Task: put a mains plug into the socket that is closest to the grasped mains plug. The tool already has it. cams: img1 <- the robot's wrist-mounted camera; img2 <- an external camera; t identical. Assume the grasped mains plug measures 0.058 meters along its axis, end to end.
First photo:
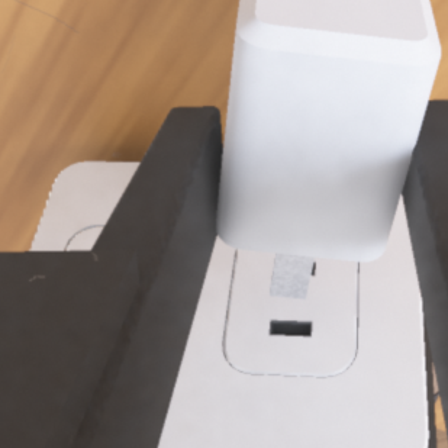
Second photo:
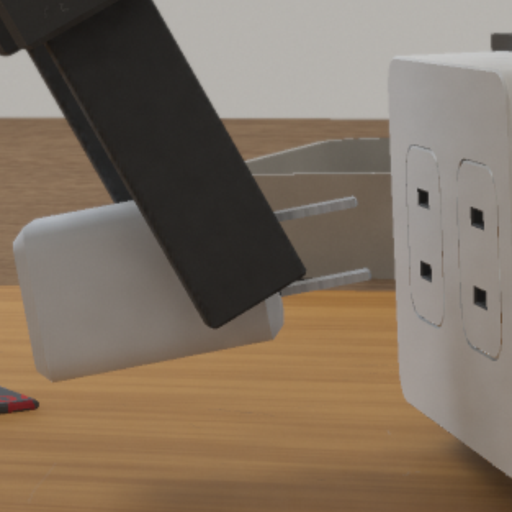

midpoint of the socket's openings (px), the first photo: [293, 297]
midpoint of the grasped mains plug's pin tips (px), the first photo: [288, 266]
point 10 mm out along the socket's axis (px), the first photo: [289, 268]
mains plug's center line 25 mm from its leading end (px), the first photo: [307, 165]
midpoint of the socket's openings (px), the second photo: [424, 235]
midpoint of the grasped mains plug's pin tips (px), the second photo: [363, 237]
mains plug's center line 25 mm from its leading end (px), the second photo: [221, 264]
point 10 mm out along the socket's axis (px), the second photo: [368, 238]
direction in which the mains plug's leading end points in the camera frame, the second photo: [0.98, -0.19, 0.02]
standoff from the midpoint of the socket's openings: 10.9 mm
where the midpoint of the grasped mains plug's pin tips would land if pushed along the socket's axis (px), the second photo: [424, 233]
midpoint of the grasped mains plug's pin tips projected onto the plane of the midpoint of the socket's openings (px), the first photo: [291, 298]

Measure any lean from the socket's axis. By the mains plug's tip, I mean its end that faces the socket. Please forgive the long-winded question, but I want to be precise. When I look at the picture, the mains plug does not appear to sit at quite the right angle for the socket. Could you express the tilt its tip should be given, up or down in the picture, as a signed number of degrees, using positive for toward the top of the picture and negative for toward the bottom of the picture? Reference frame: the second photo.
-7.2°

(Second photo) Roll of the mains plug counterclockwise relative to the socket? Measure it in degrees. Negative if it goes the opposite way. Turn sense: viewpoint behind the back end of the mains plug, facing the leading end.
+2.9

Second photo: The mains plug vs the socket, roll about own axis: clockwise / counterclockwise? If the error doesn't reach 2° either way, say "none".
counterclockwise

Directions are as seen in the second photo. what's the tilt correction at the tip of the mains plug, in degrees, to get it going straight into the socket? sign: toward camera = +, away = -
-11.3°

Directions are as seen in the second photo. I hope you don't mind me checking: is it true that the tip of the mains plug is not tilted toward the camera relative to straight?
No

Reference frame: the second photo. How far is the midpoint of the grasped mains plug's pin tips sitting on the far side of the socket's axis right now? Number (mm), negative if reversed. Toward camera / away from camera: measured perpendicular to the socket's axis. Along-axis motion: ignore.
-0.2
